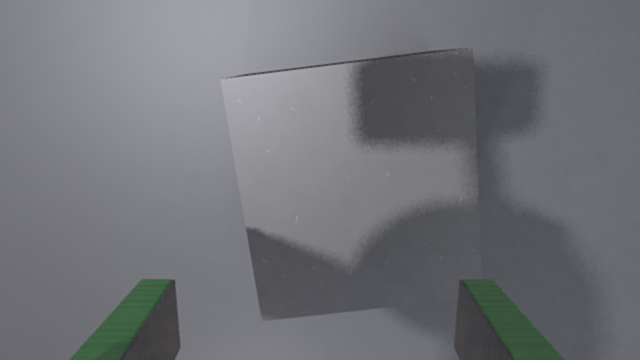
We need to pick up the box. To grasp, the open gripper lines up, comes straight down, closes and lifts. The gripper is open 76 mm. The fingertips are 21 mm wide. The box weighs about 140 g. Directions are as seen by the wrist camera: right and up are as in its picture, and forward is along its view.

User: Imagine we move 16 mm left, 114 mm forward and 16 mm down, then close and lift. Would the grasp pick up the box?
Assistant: No
